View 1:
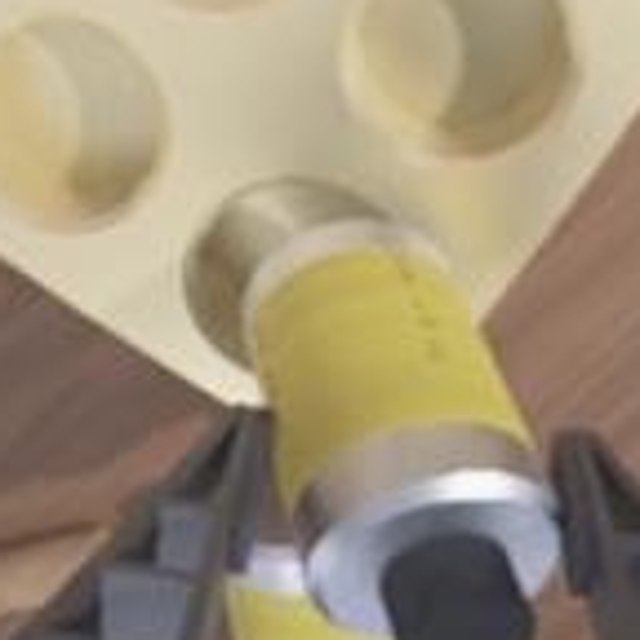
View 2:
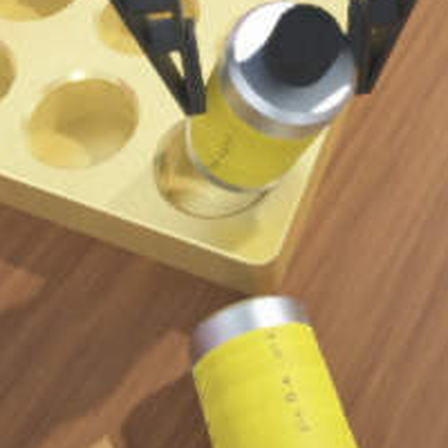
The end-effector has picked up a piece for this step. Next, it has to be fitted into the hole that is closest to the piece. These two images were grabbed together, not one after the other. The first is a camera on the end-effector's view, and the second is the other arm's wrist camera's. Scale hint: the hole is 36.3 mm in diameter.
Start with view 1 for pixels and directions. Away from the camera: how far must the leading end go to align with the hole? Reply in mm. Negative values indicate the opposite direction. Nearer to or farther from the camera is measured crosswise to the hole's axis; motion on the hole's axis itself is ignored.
+2.4
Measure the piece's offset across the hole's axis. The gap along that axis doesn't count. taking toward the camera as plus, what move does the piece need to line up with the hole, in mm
-2.4 mm
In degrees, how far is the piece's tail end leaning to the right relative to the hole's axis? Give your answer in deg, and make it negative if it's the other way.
+16.4
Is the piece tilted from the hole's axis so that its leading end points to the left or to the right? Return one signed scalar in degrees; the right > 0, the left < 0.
-16.4
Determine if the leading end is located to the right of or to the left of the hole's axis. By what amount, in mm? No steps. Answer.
right, 8.3 mm
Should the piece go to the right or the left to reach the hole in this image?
The left
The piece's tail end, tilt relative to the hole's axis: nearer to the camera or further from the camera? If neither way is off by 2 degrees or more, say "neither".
further
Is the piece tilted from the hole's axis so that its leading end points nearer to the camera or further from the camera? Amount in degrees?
nearer, 12.7 degrees
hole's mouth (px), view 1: [298, 285]
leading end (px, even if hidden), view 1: [346, 297]
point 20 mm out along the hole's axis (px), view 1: [287, 334]
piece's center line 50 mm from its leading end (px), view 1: [421, 514]
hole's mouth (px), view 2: [214, 161]
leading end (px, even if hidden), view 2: [239, 141]
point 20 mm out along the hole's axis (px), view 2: [209, 126]
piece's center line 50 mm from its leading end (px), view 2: [283, 75]
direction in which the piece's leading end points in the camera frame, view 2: [-0.24, 0.47, 0.85]
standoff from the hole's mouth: 6.8 mm
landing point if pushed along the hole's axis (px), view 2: [240, 153]
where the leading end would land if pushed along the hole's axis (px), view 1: [348, 281]
